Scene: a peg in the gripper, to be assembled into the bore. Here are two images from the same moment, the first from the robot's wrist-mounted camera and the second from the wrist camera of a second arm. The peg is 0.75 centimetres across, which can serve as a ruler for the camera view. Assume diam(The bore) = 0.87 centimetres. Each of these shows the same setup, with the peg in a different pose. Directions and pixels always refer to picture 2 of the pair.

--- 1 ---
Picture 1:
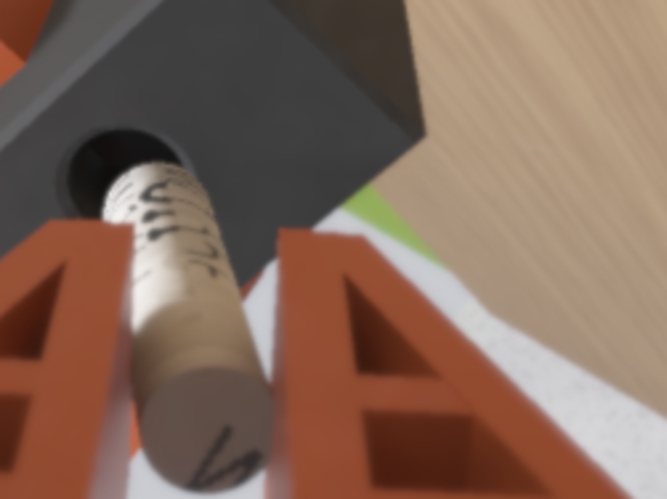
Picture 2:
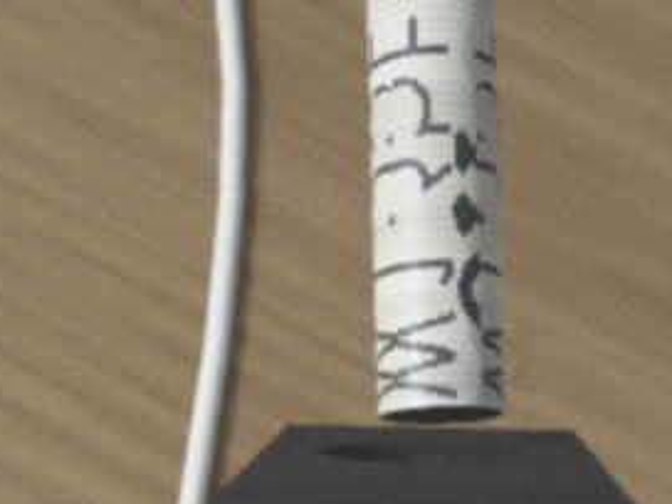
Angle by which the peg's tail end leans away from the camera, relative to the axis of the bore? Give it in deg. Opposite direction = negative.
+13.3
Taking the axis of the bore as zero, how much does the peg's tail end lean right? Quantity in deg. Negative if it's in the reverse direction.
-2.6
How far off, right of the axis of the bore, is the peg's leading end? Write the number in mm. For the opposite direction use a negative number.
+2.3

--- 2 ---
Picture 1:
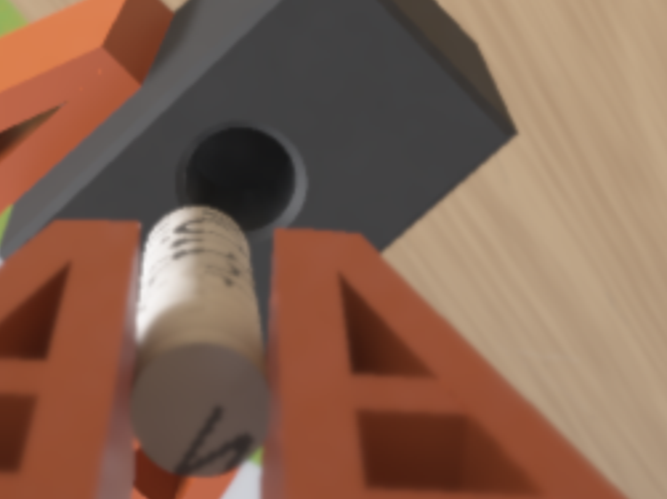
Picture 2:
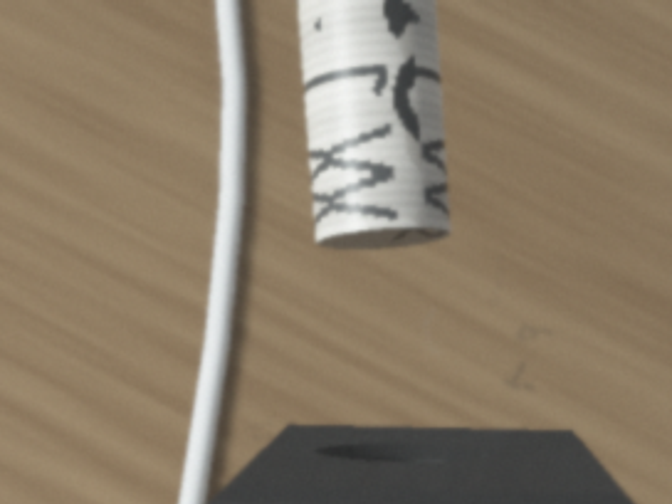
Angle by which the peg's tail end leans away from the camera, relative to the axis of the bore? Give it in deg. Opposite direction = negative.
+7.5
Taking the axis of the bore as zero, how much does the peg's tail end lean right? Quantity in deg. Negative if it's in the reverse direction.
-5.0
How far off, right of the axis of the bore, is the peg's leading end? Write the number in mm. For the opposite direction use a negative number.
-1.2

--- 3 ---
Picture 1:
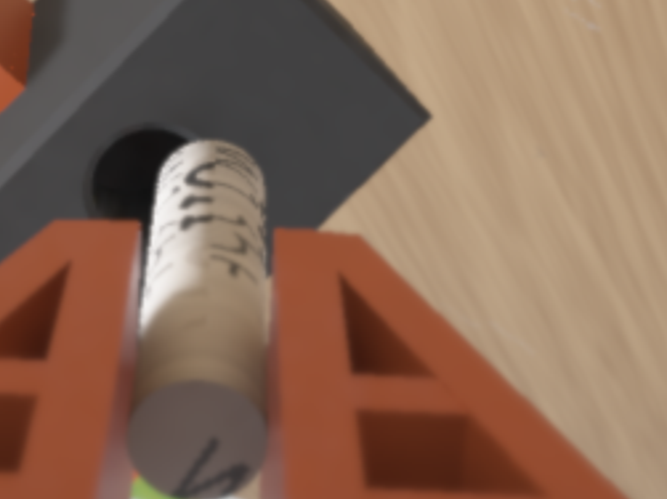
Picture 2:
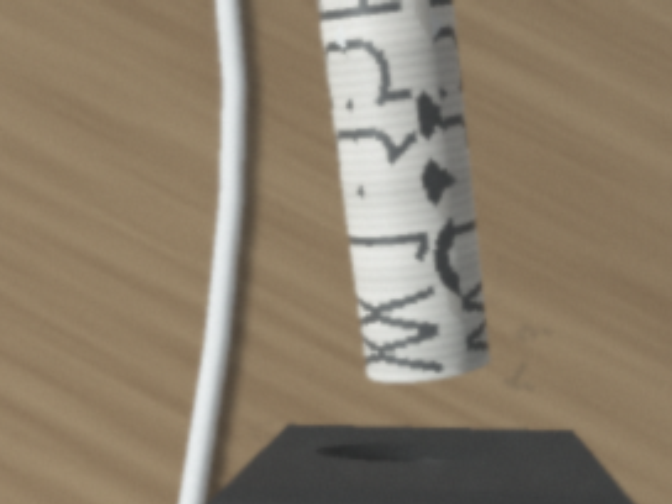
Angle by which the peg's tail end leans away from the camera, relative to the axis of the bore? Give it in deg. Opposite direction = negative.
-8.2
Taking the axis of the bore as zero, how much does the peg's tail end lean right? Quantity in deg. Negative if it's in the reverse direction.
-8.0
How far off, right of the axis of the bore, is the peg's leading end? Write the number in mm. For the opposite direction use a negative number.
+1.5

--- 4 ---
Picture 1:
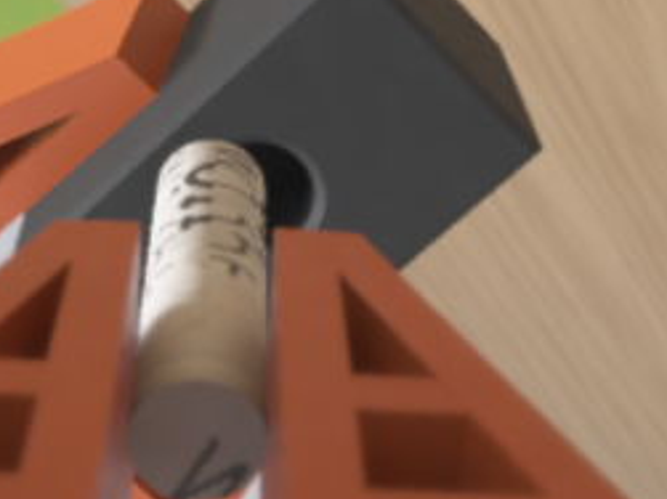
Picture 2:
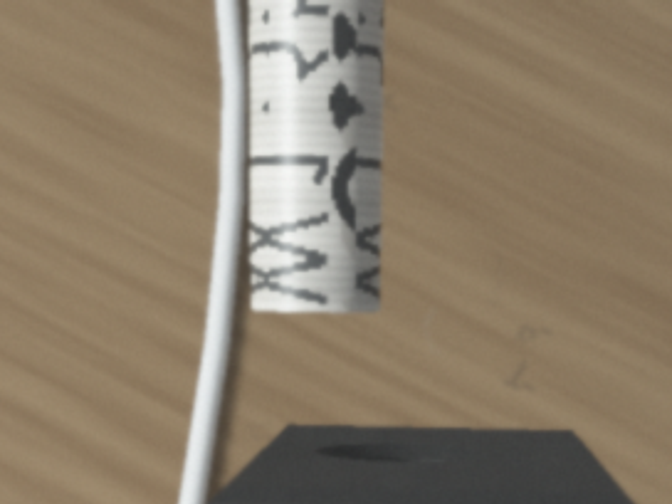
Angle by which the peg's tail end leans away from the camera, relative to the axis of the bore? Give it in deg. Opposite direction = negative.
0.0
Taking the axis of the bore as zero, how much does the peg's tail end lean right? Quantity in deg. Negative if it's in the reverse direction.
0.0
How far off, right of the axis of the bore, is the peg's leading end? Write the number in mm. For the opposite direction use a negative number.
-5.1

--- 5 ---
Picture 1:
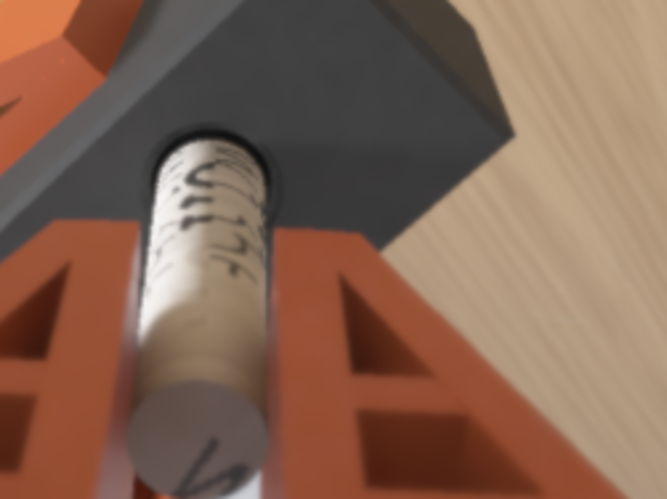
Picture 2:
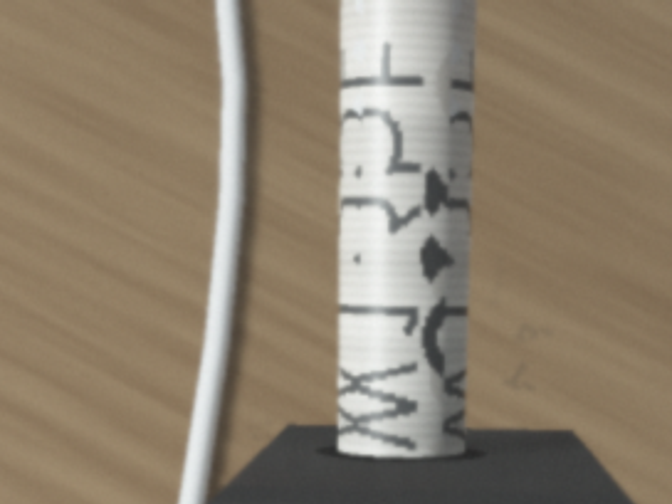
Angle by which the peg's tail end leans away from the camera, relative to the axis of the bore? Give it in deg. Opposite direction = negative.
0.0
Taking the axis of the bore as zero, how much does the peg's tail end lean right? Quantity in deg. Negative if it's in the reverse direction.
0.0
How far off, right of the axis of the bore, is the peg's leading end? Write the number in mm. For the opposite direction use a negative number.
0.0

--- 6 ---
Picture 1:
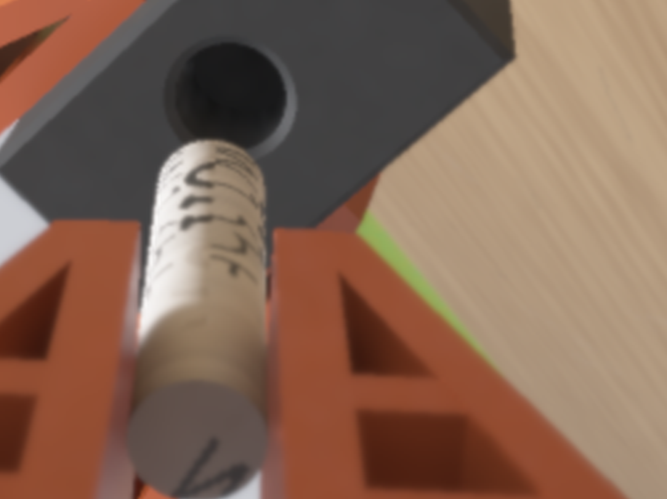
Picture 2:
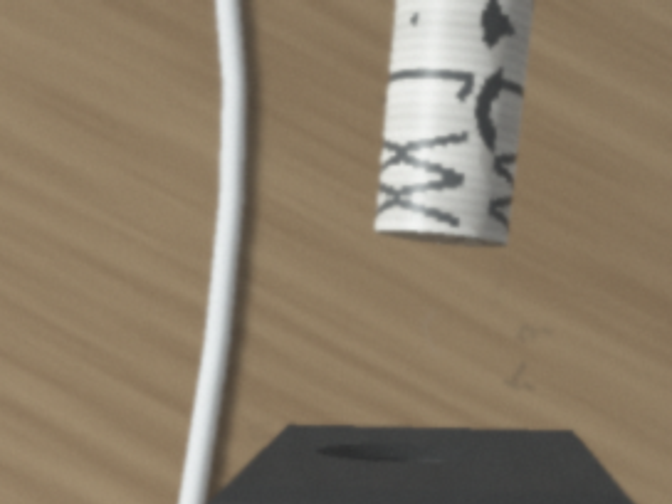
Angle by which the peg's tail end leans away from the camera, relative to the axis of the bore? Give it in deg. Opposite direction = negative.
+3.7
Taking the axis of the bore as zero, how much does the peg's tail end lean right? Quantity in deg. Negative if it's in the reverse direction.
+4.8
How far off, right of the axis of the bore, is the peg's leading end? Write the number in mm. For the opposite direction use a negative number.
+2.1
